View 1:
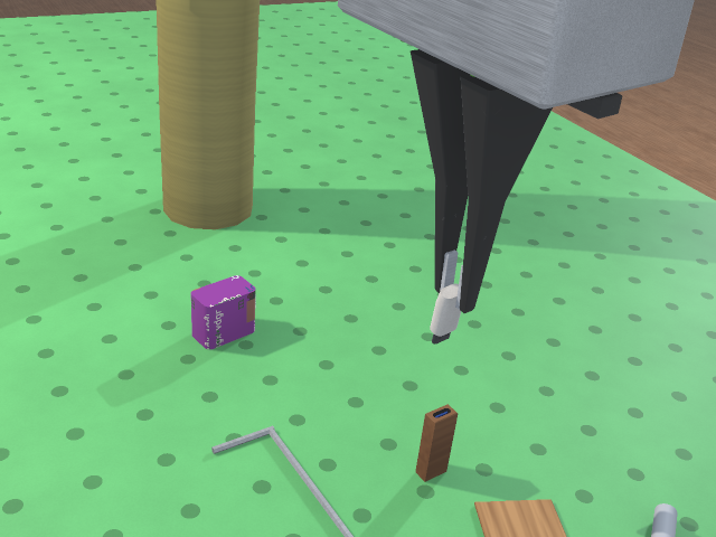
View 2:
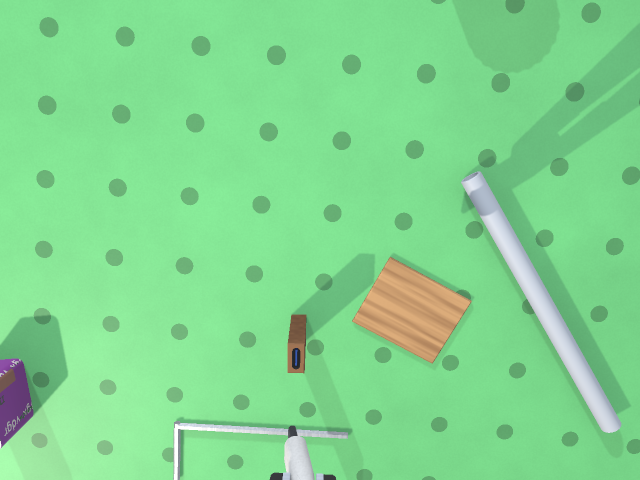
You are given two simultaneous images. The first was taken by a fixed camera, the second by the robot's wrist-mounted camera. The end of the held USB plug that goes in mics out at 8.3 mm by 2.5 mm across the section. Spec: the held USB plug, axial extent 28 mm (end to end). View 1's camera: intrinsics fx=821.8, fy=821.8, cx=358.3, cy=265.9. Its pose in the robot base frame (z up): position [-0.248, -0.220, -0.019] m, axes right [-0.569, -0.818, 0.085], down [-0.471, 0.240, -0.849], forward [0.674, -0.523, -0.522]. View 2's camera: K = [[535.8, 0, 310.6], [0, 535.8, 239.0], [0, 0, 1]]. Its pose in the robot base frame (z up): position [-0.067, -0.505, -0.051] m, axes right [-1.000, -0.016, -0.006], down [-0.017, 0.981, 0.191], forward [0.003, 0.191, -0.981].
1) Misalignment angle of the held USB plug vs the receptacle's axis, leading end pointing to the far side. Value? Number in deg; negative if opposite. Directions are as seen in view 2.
-6

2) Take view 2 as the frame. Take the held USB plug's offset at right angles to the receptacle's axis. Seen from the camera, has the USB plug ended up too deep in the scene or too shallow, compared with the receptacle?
Too deep
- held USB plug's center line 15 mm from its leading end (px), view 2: [298, 468]
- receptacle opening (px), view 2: [296, 358]

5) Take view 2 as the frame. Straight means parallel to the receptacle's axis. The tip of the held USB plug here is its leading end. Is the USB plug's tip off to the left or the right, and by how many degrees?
The left, 11°

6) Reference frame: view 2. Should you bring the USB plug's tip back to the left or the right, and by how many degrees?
The right, 11°
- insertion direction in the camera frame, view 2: [0.01, -0.19, 0.98]
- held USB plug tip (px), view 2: [291, 435]

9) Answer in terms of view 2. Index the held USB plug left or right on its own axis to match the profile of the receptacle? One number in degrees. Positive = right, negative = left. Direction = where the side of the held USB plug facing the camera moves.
-1
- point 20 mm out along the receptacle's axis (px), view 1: [448, 376]
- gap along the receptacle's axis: 42.0 mm
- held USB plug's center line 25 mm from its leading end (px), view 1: [451, 295]
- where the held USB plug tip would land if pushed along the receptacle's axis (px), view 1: [426, 419]
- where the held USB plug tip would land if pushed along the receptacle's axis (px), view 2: [296, 378]
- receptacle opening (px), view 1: [441, 412]
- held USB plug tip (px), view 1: [440, 339]

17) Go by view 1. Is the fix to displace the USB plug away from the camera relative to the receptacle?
Yes

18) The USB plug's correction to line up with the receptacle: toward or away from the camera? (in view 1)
Away
